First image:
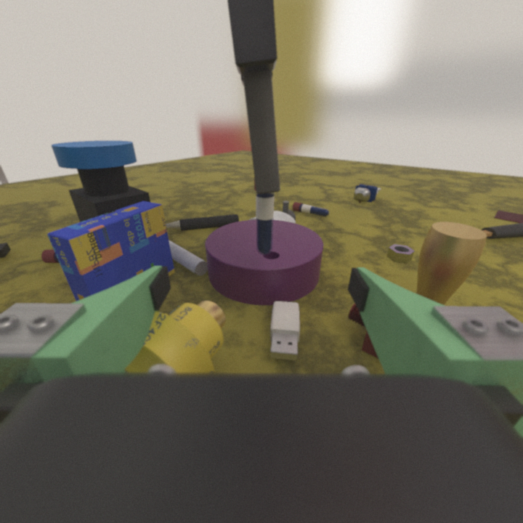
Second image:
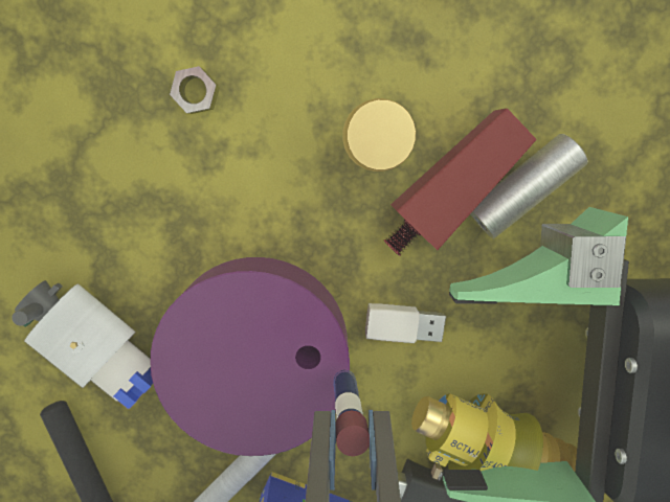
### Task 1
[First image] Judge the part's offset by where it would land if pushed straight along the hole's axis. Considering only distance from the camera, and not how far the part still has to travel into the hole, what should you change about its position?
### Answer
Move it farther from the camera
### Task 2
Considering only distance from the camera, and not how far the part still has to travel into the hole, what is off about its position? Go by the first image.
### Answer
It is too close to the camera
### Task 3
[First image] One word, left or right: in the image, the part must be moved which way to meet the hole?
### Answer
right
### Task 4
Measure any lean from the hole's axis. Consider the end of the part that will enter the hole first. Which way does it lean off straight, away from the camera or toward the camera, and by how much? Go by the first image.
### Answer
Away from the camera, 2°
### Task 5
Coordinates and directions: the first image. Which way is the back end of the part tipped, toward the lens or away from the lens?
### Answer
Toward the lens
